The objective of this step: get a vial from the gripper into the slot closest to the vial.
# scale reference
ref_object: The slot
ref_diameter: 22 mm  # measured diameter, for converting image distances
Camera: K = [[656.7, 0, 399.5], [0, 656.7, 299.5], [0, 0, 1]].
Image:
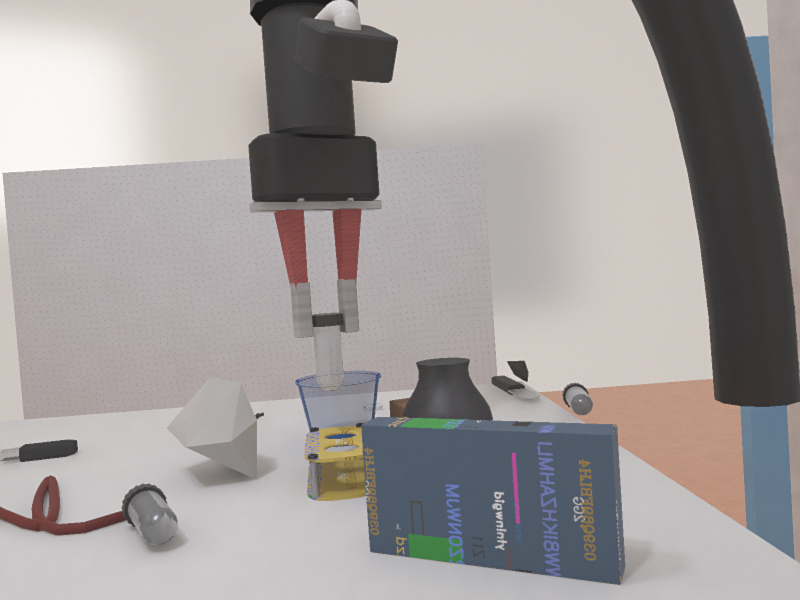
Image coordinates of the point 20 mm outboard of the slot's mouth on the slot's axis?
(338, 405)

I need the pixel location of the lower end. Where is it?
(331, 390)

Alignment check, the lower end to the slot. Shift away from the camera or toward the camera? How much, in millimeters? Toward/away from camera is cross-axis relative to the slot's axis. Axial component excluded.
Hard to tell from this view: somewhere between 13.0 mm toward and 0.0 mm. A closer look or another angle would help.

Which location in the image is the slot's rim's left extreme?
(324, 436)

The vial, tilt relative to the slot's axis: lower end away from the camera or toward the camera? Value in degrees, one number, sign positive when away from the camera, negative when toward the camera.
1

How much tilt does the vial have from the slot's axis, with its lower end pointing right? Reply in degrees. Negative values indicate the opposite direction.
0

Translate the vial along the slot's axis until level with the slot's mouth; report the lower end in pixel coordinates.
(334, 434)

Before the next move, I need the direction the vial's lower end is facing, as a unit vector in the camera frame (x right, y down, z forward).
[0.07, 1.00, 0.05]

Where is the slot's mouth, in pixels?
(340, 434)

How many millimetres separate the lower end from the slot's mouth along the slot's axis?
29.7 mm

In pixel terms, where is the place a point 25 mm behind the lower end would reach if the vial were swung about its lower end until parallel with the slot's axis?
(328, 353)

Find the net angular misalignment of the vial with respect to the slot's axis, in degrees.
1
